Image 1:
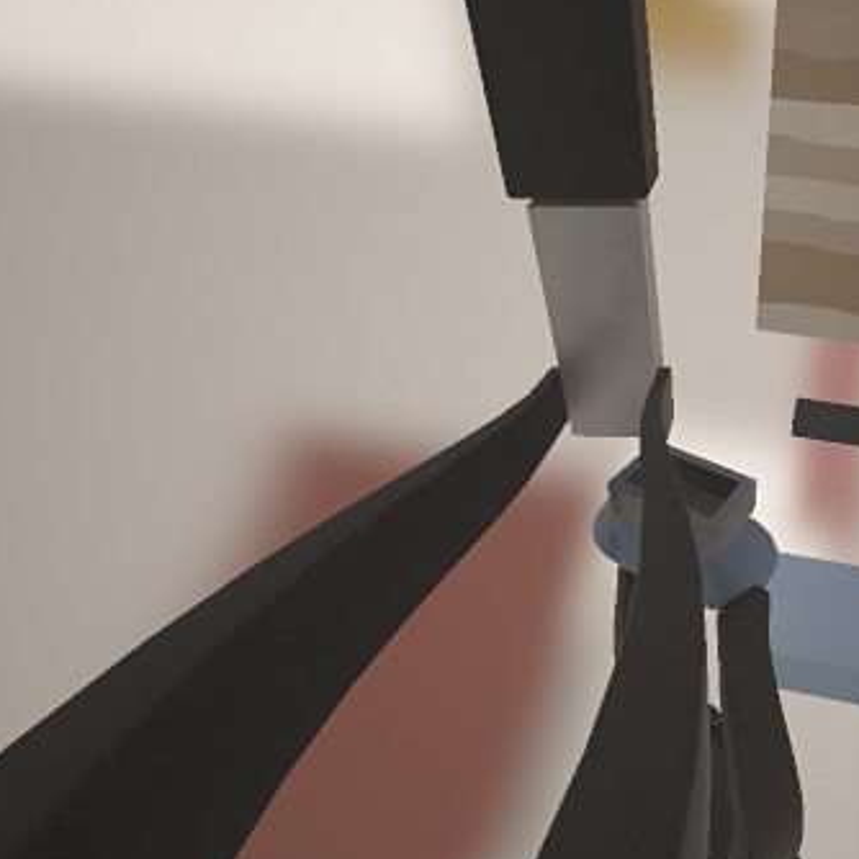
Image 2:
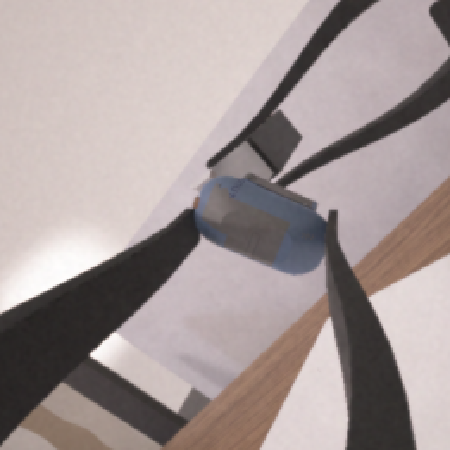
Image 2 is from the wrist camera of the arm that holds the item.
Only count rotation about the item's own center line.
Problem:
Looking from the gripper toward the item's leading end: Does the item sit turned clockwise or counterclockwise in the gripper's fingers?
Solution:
clockwise
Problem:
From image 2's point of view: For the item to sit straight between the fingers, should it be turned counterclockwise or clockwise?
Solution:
counterclockwise
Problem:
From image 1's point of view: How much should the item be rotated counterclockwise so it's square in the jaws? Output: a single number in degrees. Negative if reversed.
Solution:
-24
